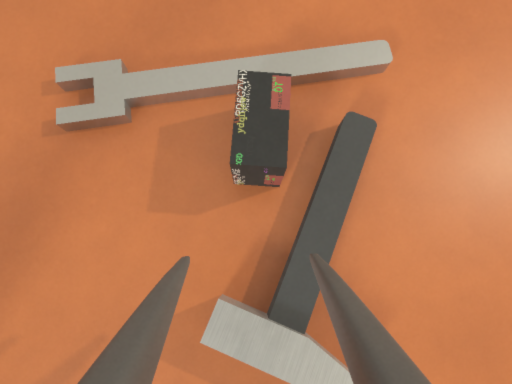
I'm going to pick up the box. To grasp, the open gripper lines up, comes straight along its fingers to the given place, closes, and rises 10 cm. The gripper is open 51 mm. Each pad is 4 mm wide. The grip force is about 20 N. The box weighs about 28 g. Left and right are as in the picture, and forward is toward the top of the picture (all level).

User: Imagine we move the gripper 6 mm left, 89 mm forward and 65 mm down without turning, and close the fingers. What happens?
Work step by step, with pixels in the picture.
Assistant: Open fingertips: (206, 130) and (279, 129)
Their height above the table: 29 mm
Way in: a finger hits the box at (285, 135).
Answer: A finger hits the box on the way in.
